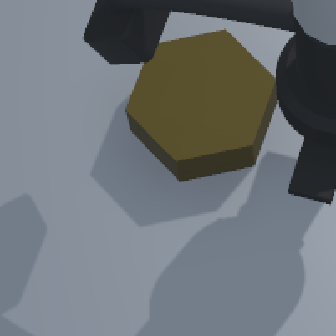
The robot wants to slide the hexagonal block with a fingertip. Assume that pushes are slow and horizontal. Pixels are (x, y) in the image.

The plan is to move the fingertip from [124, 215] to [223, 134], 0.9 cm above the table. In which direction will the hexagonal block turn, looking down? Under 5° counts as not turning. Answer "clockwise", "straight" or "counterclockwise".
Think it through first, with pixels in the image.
In the image, it goes mostly right.
The center of mass is at [202, 105].
The push's line passes below the center of mass.
Pushing right, below the center of mass, turns it counterclockwise.
Answer: counterclockwise
